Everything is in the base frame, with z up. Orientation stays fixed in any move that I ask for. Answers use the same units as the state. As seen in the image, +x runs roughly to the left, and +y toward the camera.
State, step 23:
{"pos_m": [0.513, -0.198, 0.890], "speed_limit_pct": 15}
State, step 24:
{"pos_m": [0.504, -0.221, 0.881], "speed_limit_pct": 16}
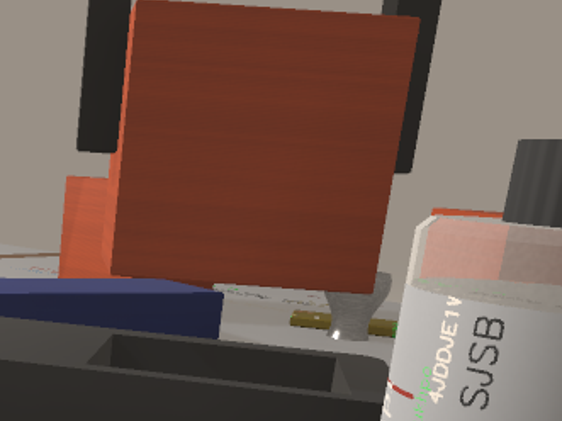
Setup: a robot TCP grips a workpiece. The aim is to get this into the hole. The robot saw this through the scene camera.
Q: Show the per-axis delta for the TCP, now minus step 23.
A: [-0.009, -0.023, -0.009]

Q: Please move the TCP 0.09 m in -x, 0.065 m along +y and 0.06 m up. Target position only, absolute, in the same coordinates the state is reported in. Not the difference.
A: [0.414, -0.156, 0.941]
